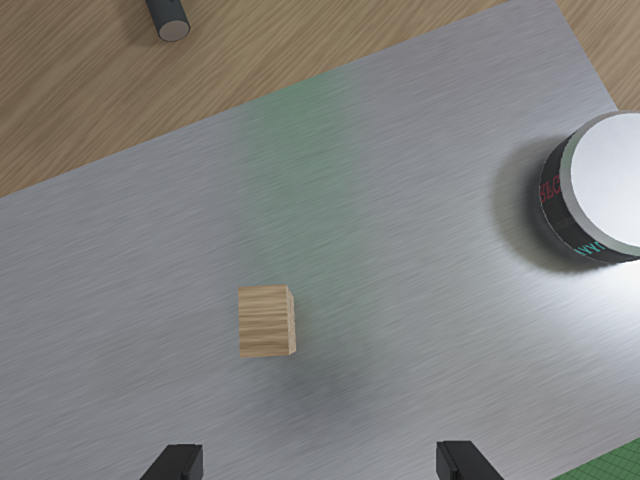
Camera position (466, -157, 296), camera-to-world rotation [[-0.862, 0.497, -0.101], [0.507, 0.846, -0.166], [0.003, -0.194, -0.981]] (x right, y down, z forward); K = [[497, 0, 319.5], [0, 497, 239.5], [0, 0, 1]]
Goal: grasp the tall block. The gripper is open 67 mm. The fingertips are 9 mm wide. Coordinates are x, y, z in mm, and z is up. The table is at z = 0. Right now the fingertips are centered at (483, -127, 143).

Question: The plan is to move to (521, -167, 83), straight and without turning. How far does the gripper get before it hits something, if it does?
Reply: All the way

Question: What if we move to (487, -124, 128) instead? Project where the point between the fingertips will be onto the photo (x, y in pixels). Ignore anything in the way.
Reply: (315, 464)

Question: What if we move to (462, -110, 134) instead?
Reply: (407, 466)

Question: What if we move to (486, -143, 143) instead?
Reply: (284, 415)

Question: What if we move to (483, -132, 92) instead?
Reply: (313, 417)
